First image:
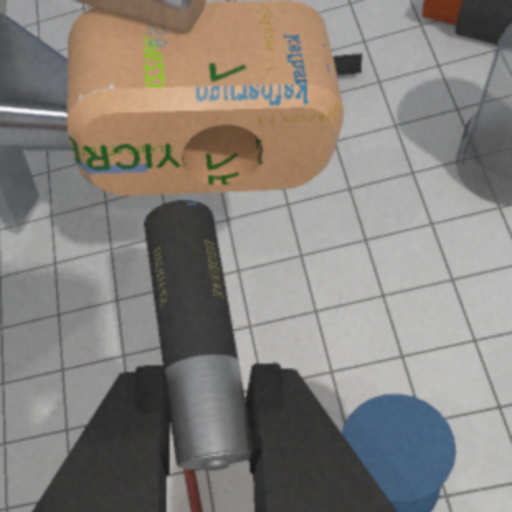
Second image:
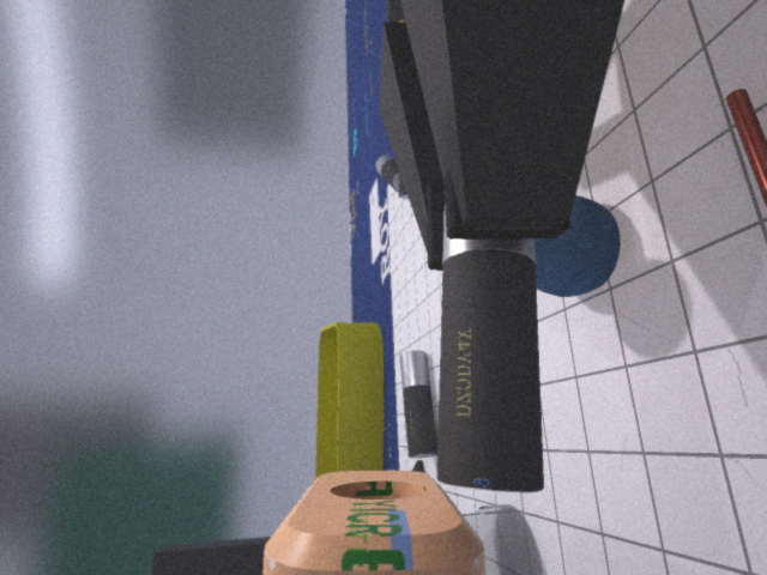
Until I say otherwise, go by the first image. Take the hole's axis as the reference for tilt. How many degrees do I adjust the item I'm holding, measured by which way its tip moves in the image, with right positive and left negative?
4.0°
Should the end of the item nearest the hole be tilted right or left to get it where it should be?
right
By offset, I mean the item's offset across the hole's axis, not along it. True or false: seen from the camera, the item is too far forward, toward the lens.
False
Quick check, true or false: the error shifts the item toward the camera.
False
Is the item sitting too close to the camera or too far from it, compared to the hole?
Too far
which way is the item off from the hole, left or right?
left
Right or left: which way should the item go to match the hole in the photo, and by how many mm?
Right, 9 mm
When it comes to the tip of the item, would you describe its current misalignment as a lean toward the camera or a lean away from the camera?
Toward
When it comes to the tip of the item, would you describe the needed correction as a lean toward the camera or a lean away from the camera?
Away
